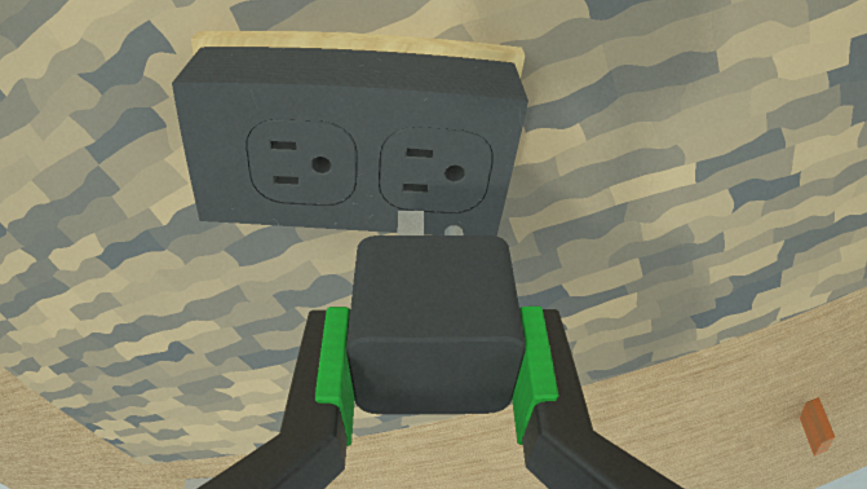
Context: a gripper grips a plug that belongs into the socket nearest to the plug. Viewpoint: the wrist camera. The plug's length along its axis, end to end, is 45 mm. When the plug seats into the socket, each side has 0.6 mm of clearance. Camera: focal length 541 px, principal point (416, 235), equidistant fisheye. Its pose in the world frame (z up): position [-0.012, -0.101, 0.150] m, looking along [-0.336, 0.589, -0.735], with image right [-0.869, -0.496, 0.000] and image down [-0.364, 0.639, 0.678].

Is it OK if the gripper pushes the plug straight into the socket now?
No. Turn the plug 5 degrees clockwise, as seen from its back end. Move the plug 1.8 mm right. Then guide it straight in.

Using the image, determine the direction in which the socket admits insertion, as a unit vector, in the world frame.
[0.00, 0.00, -1.00]

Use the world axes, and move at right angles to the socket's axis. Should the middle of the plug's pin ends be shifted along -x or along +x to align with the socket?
-x

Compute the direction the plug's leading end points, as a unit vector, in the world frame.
[0.00, 0.00, -1.00]
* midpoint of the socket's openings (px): (435, 172)
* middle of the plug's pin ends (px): (430, 231)
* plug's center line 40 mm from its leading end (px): (434, 360)
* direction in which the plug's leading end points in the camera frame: [0.00, -0.68, 0.74]
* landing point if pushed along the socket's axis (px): (429, 172)
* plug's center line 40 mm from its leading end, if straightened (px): (434, 360)
